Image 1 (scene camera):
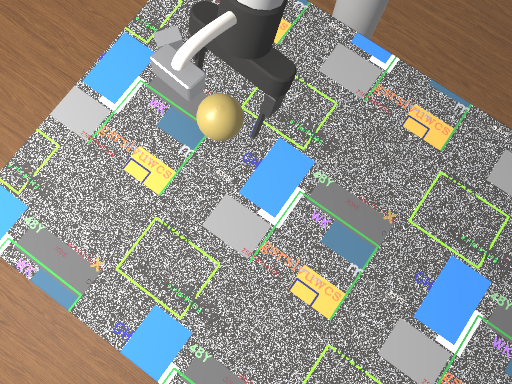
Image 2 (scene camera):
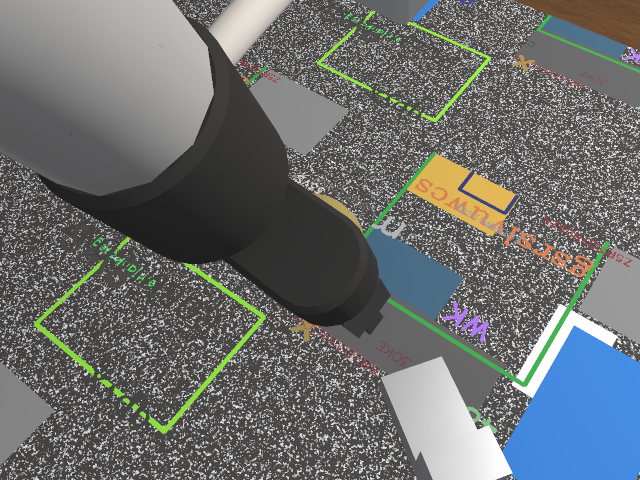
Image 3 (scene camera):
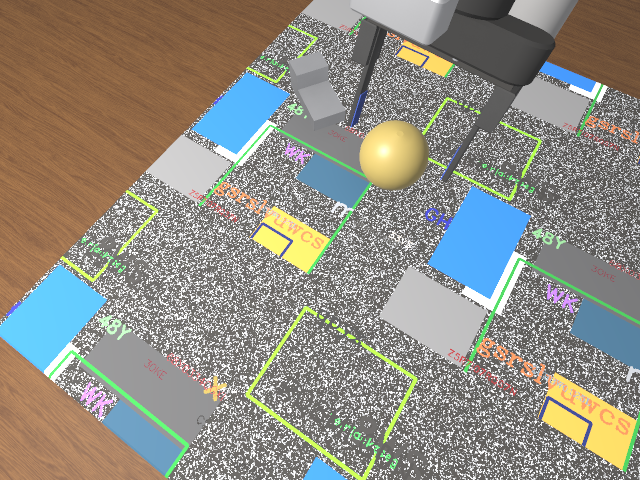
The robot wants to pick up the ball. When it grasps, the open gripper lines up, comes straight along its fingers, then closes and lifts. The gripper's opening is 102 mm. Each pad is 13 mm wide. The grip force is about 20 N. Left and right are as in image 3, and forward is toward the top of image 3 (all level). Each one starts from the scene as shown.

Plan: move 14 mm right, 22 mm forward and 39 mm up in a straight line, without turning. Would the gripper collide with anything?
No

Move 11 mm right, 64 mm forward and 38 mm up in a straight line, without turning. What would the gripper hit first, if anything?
Nothing

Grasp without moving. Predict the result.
It's held firmly, and lifts cleanly.

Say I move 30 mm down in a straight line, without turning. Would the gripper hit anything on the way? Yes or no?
Yes

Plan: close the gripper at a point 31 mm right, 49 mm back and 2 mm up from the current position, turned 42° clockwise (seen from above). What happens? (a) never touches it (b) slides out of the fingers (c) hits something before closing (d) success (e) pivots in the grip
c

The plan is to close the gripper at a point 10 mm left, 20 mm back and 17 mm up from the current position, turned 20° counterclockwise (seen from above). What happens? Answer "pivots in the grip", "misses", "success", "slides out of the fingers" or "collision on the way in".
success

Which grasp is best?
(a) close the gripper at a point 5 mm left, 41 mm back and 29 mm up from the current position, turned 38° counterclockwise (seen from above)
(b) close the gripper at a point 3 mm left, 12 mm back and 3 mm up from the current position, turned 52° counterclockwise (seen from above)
(b)

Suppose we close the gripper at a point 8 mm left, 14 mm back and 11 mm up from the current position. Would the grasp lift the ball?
Yes.

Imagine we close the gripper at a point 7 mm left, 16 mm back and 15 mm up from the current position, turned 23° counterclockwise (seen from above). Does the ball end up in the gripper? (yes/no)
yes

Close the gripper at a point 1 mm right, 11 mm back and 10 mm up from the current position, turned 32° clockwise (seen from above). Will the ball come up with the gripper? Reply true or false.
true

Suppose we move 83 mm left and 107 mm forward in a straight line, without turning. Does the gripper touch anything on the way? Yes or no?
Yes

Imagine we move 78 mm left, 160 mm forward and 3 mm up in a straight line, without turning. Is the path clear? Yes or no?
No
